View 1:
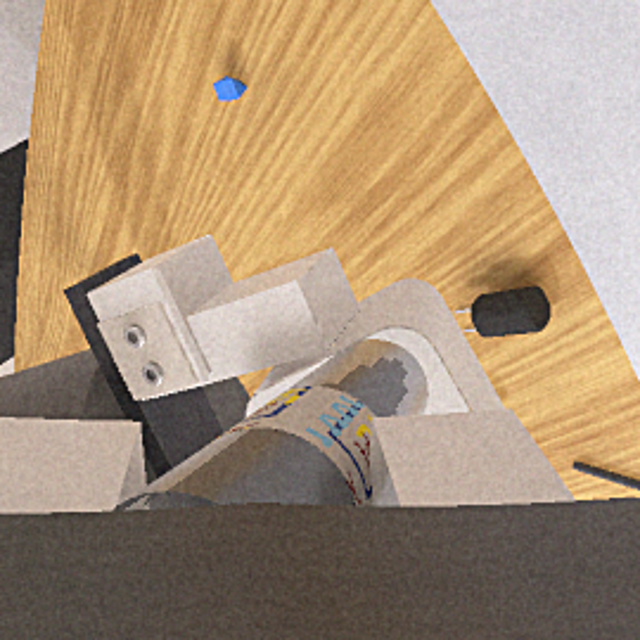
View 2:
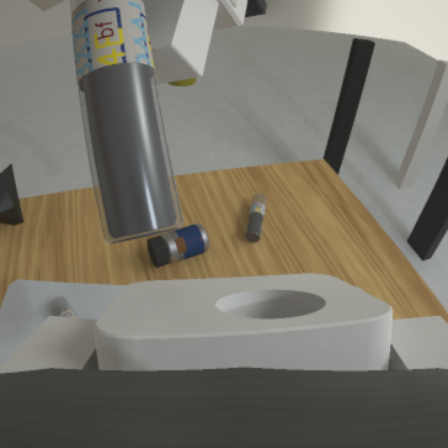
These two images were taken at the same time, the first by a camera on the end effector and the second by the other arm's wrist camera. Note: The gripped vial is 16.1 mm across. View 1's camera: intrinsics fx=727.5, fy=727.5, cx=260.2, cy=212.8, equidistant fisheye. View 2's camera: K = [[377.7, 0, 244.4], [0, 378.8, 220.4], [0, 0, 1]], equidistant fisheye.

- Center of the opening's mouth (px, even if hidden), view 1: [373, 499]
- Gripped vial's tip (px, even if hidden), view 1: [376, 390]
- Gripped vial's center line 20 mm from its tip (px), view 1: [344, 427]
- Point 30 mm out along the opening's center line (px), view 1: [345, 606]
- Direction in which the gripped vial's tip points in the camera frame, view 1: [0.34, 0.00, 0.94]
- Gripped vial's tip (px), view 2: [145, 235]
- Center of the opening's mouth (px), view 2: [270, 302]
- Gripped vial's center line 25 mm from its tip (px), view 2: [121, 112]
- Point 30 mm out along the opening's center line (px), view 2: [266, 118]
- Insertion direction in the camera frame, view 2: [0.02, 1.00, 0.05]
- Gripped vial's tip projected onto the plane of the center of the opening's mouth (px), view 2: [147, 288]
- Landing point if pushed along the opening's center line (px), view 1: [383, 365]
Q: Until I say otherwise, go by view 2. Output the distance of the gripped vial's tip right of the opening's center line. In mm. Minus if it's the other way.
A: -22.0
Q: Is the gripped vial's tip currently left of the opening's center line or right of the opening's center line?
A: Left
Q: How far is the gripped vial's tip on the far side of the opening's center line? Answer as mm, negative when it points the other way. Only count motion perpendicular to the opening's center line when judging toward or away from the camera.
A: 13.7
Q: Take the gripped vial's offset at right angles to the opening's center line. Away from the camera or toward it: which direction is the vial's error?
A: Away from the camera.
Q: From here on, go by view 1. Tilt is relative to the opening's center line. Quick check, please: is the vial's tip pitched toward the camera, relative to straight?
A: No
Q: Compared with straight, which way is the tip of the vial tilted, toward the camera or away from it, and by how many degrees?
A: Away from the camera, 8.4°
